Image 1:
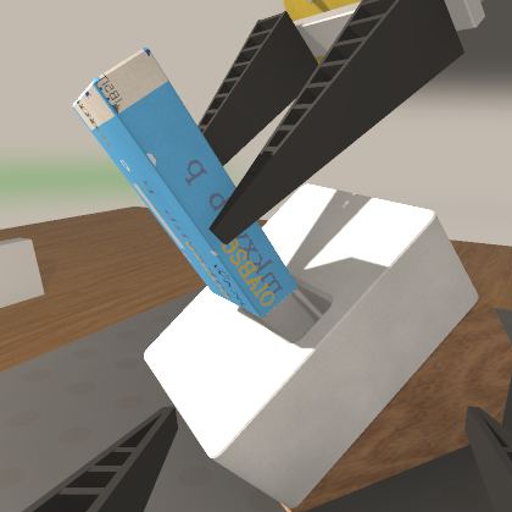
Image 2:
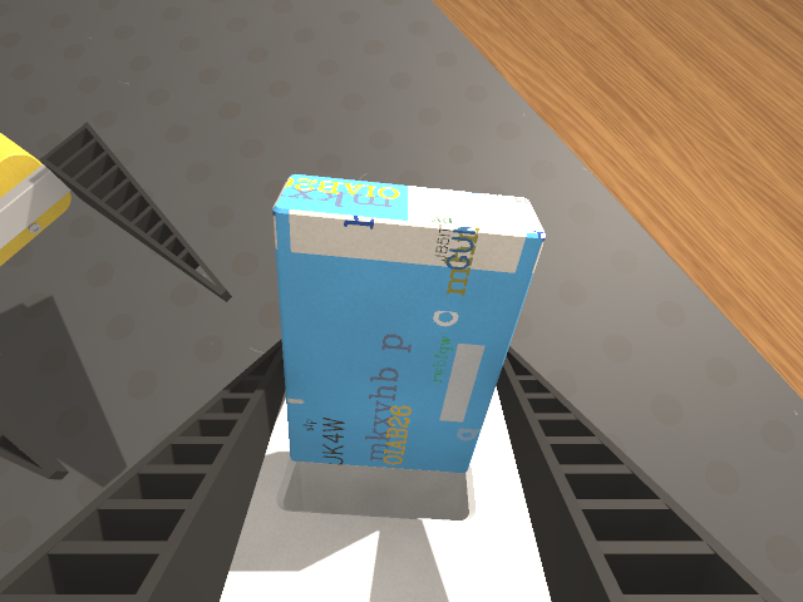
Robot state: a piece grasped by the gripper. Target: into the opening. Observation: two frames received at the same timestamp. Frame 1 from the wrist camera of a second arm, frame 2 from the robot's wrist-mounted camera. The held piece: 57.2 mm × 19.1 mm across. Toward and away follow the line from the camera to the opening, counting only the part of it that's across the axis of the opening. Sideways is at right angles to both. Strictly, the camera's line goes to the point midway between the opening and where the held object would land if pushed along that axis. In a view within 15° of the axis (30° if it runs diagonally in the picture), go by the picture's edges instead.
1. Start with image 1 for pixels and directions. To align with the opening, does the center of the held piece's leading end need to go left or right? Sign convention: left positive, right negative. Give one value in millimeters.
-5.6

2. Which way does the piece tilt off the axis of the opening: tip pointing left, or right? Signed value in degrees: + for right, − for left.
-8

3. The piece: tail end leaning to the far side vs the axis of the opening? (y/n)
yes

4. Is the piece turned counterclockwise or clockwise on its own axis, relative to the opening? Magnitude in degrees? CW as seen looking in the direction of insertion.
counterclockwise, 3 degrees
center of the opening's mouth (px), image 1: [278, 299]
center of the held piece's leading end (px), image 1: [251, 290]
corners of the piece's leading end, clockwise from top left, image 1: [213, 292], [242, 268], [298, 288], [263, 317]
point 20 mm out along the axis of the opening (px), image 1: [249, 268]
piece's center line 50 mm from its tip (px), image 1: [177, 183]
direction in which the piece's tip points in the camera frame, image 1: [0.46, 0.70, 0.55]
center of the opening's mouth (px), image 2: [378, 482]
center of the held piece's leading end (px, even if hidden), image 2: [381, 443]
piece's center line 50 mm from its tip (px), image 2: [395, 330]
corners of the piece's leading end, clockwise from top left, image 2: [301, 415], [461, 427], [466, 472], [291, 460]
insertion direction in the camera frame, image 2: [-0.02, 0.88, 0.47]
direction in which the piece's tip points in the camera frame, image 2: [-0.10, 0.79, 0.60]
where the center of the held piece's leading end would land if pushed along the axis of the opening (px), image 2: [380, 469]
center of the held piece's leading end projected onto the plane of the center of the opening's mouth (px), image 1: [269, 308]
